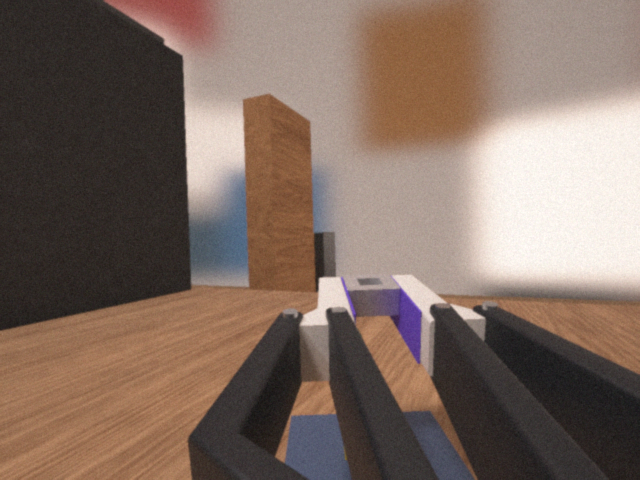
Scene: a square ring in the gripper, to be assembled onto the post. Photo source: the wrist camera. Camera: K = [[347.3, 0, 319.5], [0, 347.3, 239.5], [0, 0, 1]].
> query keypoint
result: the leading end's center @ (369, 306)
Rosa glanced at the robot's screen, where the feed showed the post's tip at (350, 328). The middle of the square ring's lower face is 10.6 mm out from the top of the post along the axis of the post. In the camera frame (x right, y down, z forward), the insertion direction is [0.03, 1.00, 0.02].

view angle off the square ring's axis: 69 degrees
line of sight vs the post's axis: 75 degrees
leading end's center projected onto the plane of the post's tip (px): (370, 331)
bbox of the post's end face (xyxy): [344, 327, 357, 330]
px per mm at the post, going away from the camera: 0.6
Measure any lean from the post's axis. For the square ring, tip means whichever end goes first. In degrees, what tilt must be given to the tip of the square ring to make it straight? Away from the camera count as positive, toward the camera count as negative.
-10°
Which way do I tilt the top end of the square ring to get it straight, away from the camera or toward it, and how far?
Away from the camera, 10 degrees
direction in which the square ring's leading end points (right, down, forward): [0.02, 0.98, 0.18]
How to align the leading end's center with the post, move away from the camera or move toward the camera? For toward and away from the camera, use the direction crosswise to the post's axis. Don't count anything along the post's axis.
away
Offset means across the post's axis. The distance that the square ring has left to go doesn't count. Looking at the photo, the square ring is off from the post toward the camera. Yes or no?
Yes
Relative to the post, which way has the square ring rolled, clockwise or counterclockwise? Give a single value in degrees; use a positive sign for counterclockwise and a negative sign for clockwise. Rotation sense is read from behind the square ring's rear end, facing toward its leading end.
1
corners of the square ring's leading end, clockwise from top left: (342, 299), (388, 297), (400, 315), (348, 317)
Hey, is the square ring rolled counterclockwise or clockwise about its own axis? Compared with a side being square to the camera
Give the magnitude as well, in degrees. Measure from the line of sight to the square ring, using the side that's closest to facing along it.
counterclockwise, 10 degrees
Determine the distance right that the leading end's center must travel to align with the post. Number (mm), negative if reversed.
-8.3
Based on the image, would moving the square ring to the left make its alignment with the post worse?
No
